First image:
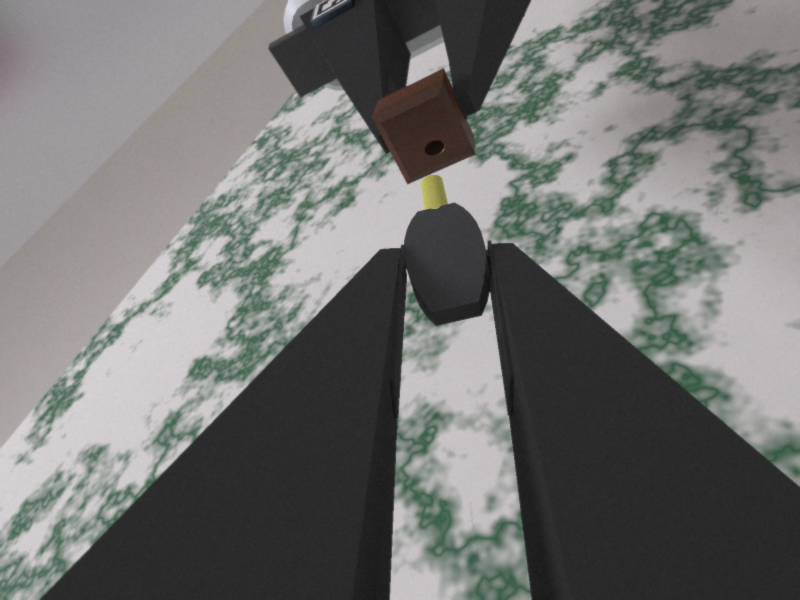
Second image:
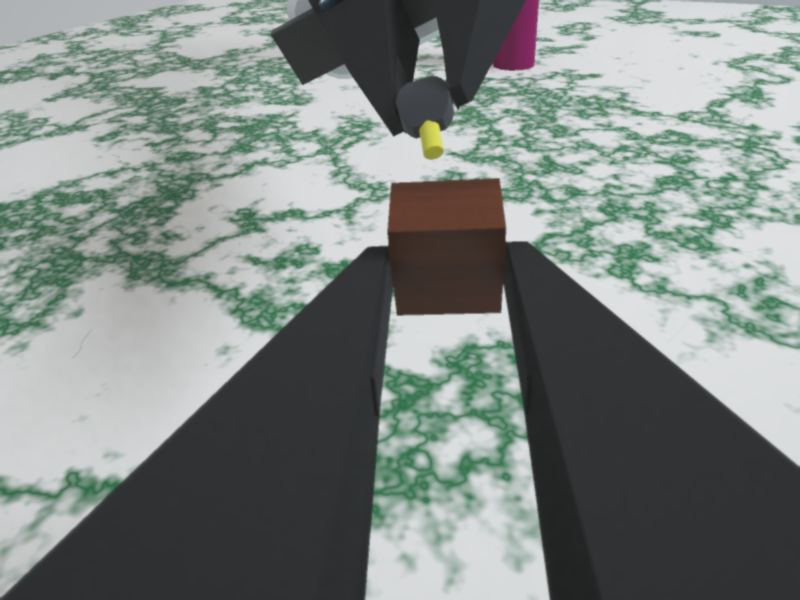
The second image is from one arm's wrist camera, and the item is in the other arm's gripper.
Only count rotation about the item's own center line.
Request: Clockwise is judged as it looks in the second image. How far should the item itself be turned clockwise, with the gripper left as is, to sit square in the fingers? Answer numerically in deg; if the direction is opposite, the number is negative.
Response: -10
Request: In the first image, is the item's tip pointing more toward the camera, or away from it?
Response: Away
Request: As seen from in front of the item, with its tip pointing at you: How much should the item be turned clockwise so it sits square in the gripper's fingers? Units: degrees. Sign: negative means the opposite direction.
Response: -10
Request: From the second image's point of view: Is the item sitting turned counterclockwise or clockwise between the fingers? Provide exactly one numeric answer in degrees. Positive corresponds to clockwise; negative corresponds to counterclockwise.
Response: 10
